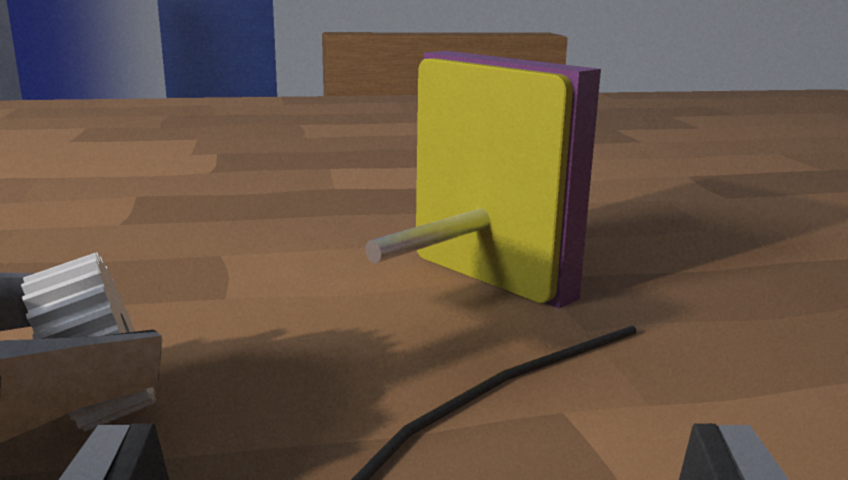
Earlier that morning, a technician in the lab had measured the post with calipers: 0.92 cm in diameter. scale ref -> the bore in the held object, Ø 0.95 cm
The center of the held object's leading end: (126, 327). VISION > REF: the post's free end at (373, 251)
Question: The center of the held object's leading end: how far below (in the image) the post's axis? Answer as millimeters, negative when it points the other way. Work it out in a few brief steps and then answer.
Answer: Leading end at (126, 327), post at (373, 251)
Gap along the axis ≈ 98.2 mm
Pushed straight on, it lands at (375, 251)
Its miss has a component of 0.7 px down in the image
Scale that way ≈ 2.6 px/mm
Offset = 0.7 / 2.6 = 0.3 mm
=> 0.3

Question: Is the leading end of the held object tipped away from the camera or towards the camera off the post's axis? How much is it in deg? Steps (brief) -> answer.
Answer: If it were straight, the held object would be seen about 71° from end-on
It's seen about 95° from end-on
Its back end leans 95 - 71 = 24° away from the camera, so its leading end points towards the camera
=> Towards, 24 degrees

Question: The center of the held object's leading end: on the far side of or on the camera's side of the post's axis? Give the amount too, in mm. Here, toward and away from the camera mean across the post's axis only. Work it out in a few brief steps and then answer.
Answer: Leading end at (126, 327), post at (373, 251)
Gap along the axis ≈ 98.2 mm
Pushed straight on, it lands at (375, 251)
Its miss has a component of 2.3 px towards the camera
Scale that way ≈ 1.59 px/mm
Offset = 2.3 / 1.59 = 1.4 mm
=> Camera's side, 1.4 mm

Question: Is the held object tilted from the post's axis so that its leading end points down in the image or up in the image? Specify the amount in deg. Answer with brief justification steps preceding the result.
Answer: Leading end at (126, 327)
10 mm back along its center line: (92, 340)
If it were straight, that would be at (93, 337)
The difference has a component of 2.4 px down in the image
At about 3.42 px/mm, that's 2.4 / 3.42 = 0.7 mm
Its back end leans asin(0.7 / 10) = 4° that way, so its leading end points up in the image
=> Up, 4 degrees

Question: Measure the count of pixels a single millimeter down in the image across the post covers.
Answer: 2.6

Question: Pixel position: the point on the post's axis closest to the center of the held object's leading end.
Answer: (124, 327)

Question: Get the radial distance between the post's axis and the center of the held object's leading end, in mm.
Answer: 1.5 mm
